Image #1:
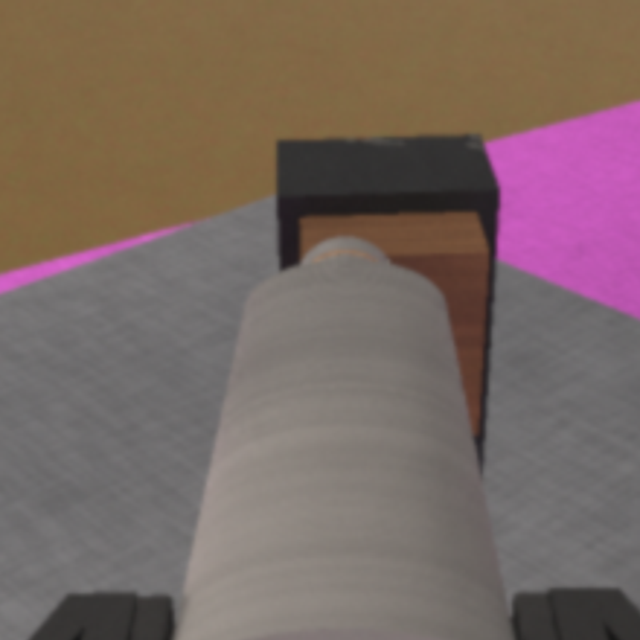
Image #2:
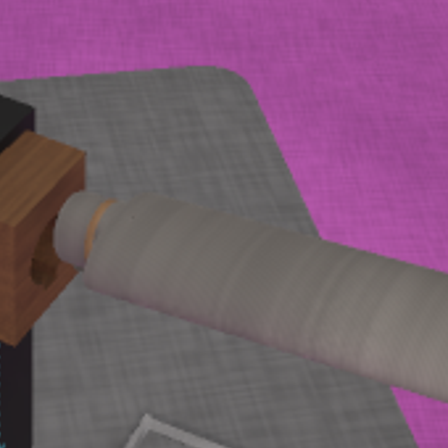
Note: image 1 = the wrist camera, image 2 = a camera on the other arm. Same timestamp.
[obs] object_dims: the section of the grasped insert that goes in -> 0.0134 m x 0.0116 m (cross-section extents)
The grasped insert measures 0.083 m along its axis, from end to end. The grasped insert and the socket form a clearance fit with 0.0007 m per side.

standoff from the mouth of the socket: 7.7 mm

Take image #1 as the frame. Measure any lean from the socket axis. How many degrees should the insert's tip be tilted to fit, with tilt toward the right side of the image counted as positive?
-1.6°
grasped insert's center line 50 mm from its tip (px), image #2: (369, 312)

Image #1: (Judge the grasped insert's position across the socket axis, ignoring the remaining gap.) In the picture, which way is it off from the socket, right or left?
left

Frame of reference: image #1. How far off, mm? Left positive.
4.8 mm
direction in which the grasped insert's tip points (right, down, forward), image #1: [0.03, -0.44, 0.90]

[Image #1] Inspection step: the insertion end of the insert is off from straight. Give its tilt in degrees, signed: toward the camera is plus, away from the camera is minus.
-9.0°
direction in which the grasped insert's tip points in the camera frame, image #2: [-0.86, -0.19, 0.47]
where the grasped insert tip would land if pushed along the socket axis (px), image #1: (342, 255)
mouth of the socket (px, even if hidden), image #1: (394, 350)
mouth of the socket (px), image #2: (50, 248)

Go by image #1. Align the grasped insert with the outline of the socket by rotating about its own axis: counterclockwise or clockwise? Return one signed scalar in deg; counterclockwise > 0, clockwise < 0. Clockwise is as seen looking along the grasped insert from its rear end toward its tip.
0.0
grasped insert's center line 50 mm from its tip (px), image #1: (344, 471)
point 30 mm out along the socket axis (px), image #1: (415, 487)

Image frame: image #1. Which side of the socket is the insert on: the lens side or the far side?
the lens side

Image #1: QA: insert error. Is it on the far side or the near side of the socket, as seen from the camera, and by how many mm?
Near side, 13.9 mm
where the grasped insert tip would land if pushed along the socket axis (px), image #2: (31, 209)
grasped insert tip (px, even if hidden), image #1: (345, 284)
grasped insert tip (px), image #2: (73, 225)

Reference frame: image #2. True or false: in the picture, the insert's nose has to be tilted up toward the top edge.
True

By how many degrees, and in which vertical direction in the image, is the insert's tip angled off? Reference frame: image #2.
4.2° down
